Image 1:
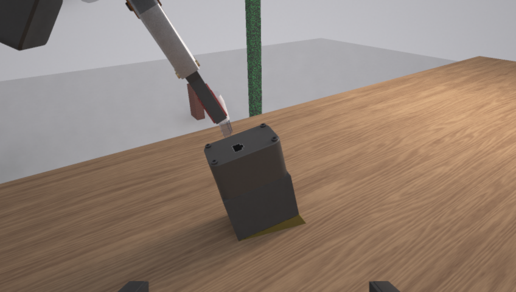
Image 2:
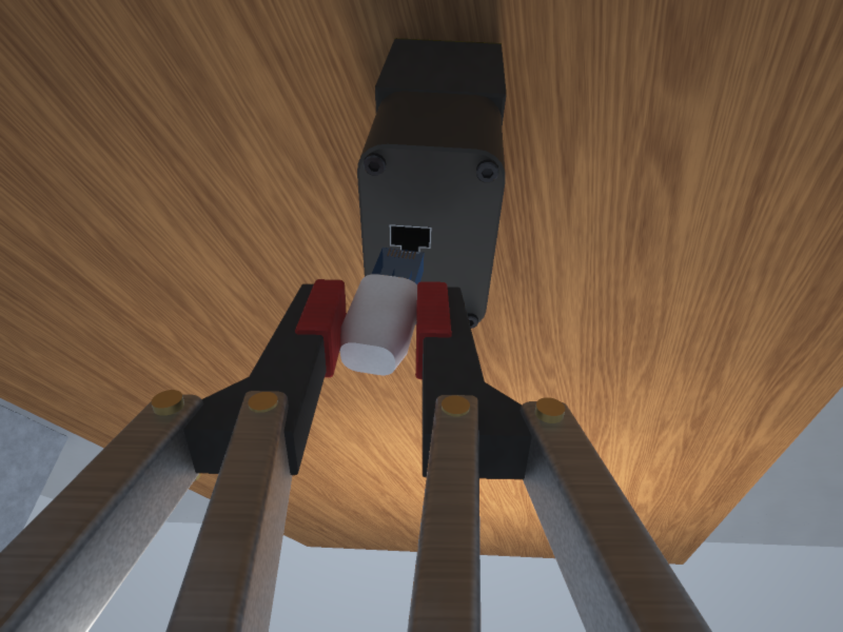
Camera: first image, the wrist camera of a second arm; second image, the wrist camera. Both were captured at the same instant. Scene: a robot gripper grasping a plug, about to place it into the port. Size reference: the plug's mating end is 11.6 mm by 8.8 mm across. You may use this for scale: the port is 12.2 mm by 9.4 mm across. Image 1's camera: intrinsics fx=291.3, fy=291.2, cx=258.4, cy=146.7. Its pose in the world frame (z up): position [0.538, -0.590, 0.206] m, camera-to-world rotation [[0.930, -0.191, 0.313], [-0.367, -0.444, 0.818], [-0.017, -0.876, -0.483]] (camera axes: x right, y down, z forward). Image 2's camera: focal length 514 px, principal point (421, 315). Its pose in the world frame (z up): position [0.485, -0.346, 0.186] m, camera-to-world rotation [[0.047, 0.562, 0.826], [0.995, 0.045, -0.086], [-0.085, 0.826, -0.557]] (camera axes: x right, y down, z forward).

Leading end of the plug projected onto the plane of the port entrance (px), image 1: (231, 149)
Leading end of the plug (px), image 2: (403, 258)
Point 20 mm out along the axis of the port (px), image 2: (403, 277)
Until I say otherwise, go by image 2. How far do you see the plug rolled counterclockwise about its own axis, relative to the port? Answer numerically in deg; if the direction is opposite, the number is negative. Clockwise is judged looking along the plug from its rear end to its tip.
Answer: 0
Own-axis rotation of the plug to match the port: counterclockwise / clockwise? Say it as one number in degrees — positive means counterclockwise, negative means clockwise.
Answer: 0
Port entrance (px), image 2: (410, 236)
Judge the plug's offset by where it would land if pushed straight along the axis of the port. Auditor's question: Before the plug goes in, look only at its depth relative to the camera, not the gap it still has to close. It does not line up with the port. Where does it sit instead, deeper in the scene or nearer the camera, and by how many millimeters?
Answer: Nearer the camera, 5.1 mm
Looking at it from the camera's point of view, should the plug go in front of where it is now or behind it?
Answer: behind
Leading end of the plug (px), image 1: (226, 132)
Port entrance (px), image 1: (237, 147)
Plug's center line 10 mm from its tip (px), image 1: (223, 123)
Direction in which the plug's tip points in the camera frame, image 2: [0.18, -0.67, 0.72]
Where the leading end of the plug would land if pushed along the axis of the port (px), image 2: (409, 222)
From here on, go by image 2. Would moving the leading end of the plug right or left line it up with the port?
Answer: Right
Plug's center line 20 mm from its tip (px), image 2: (386, 305)
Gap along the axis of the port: 18.4 mm
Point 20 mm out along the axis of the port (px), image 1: (231, 129)
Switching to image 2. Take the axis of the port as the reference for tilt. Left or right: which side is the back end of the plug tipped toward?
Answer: Left
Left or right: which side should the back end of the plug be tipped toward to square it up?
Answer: Right
